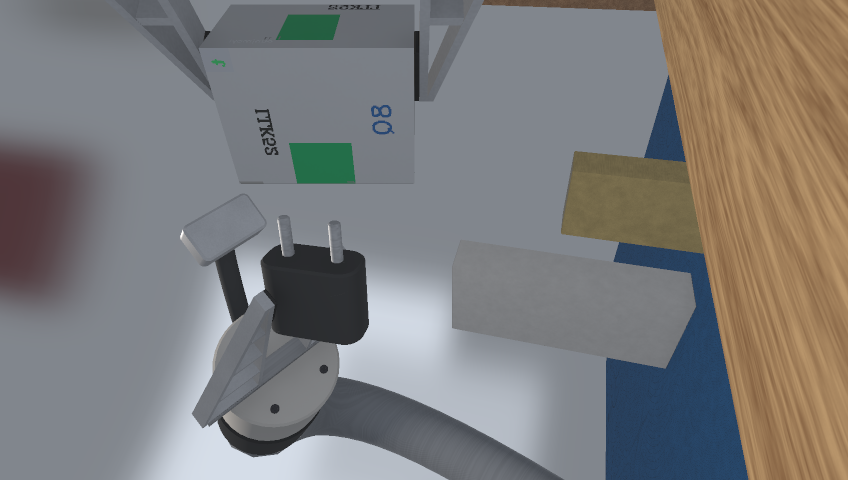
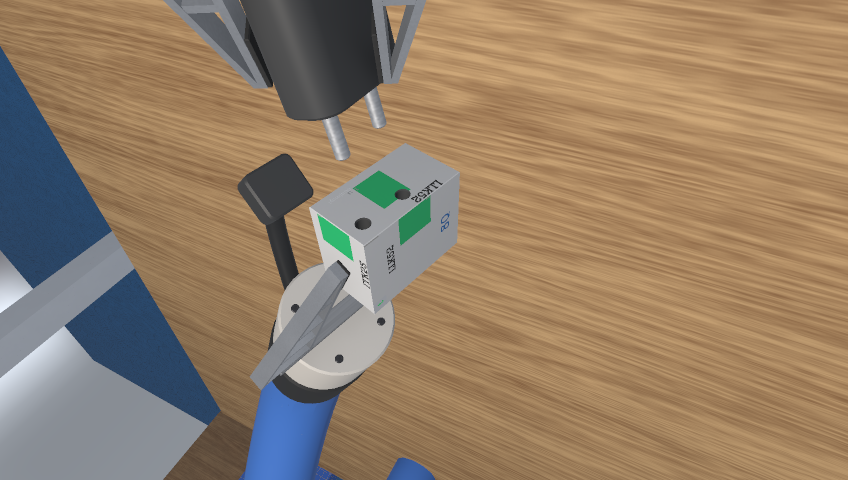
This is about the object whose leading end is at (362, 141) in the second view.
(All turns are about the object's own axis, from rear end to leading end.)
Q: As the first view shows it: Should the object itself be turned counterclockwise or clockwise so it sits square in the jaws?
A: Clockwise
